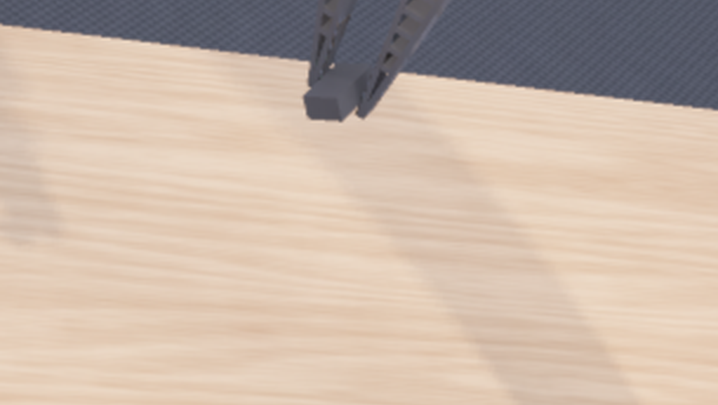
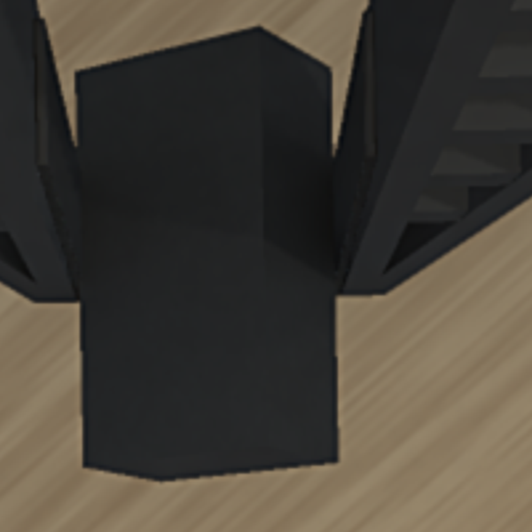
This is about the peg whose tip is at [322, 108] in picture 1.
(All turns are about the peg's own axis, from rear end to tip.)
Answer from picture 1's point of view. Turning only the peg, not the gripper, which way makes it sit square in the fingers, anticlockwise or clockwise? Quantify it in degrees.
Clockwise, 32°
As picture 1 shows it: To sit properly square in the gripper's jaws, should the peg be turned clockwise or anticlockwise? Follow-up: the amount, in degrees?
Clockwise, 32°
